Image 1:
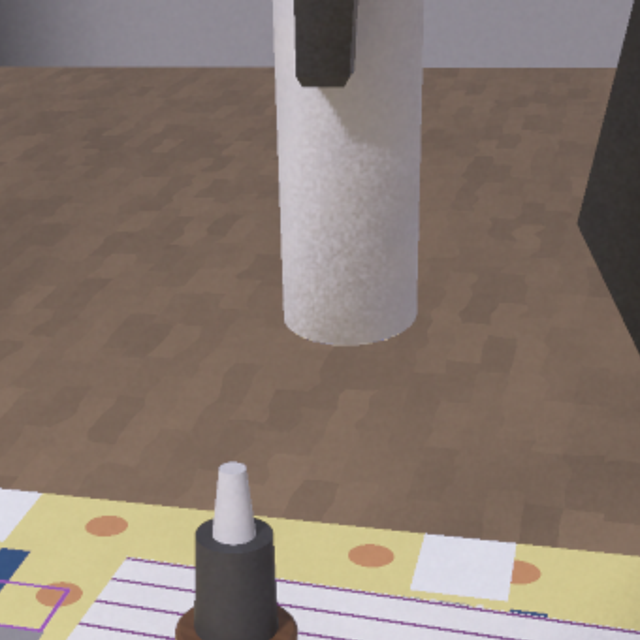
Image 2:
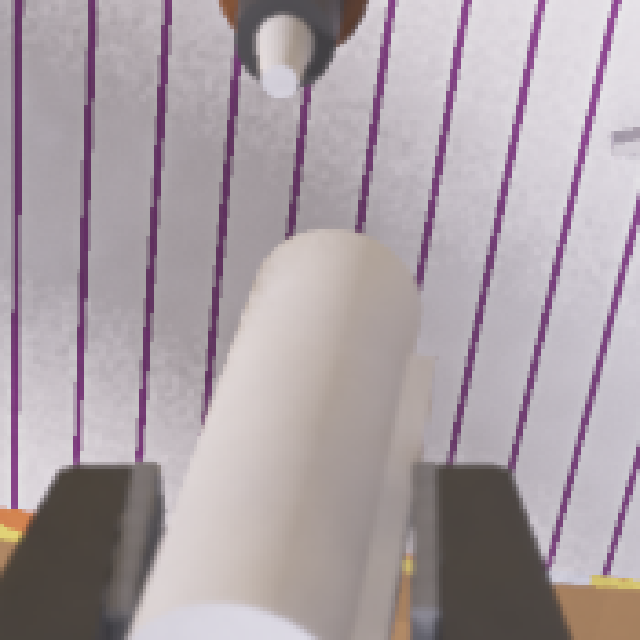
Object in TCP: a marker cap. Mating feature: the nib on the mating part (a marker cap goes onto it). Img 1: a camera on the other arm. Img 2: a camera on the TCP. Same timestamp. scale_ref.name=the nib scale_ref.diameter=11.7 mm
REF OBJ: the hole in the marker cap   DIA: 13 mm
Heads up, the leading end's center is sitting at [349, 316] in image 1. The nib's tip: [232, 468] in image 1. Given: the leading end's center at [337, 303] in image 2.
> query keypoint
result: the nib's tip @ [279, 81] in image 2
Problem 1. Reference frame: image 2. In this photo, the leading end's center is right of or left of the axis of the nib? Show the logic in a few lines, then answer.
Leading end at [337, 303], nib at [279, 81]
Gap along the axis ≈ 19.1 mm
Pushed straight on, it lands at [343, 210]
Its miss has a component of 76.4 px right
Scale that way ≈ 9.8 px/mm
Offset = 76.4 / 9.8 = 7.8 mm
So: right

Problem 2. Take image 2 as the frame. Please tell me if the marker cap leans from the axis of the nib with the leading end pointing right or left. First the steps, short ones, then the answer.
Leading end at [337, 303]
30 mm back along its center line: [289, 482]
If it were straight, that would be at [326, 488]
The difference has a component of 37.2 px left
At about 12.03 px/mm, that's 37.2 / 12.03 = 3.1 mm
Its back end leans asin(3.1 / 30) = 6° that way, so its leading end points right
So: right

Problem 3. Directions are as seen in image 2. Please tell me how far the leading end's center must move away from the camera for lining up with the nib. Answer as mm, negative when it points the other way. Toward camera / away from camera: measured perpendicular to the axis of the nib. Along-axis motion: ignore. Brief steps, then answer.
Image 2: leading end at [337, 303], nib at [279, 81]
Image 1: leading end at [349, 316], nib at [232, 468]
Let g be the gap along the axis, d the offset away from image 2's camera, and s the offset to the right in image 2
s ≈ 7.8 mm
In image 2 it looks 19.7 mm out along the axis: 0.41 g + 0.91 d - 0.05 s = 19.7
In image 1 it looks 18.7 mm out along the axis: 0.89 g - 0.13 d + 0.43 s = 18.7
Solving: g = 19.2 mm, d = 13.4 mm
So: -13.4
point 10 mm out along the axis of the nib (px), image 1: [231, 398]
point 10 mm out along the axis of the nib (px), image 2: [273, 125]
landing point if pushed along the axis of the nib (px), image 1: [346, 453]
